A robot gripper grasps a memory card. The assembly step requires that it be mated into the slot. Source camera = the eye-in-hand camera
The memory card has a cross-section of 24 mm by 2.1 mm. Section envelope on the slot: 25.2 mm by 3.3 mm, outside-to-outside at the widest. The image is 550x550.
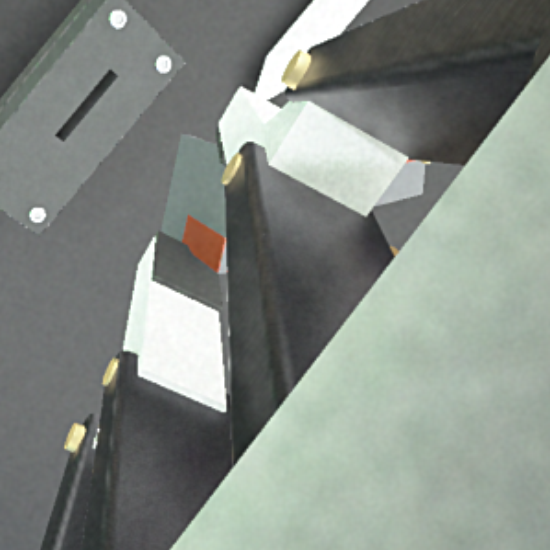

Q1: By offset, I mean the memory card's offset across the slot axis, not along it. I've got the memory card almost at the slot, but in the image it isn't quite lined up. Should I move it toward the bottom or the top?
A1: top
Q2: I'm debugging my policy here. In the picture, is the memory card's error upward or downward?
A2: Downward
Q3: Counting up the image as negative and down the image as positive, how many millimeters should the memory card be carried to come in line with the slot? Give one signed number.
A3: -10.3 mm
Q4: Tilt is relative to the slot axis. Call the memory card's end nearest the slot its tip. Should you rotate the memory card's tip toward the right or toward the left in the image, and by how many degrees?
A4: Toward the right, 1.8°
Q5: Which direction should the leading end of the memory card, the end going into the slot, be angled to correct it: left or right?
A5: right
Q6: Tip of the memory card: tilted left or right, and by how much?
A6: Left by 1.8°
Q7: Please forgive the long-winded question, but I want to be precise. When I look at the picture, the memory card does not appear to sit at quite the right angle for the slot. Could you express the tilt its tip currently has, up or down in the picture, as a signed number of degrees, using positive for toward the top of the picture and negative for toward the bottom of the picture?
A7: -6.1°
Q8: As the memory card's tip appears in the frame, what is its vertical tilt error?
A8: Tip tilted down
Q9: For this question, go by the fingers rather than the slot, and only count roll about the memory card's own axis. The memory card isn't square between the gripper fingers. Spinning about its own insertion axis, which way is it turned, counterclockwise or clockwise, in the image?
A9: counterclockwise
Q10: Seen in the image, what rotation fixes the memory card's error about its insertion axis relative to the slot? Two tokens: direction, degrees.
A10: clockwise 28.8
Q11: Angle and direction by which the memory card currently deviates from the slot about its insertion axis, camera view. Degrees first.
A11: 28.8° counterclockwise
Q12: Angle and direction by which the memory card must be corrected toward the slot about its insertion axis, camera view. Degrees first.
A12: 28.8° clockwise
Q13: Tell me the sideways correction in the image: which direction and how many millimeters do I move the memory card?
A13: Left, 10.4 mm
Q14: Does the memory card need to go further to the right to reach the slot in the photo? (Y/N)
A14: N
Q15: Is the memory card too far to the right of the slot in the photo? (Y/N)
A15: Y
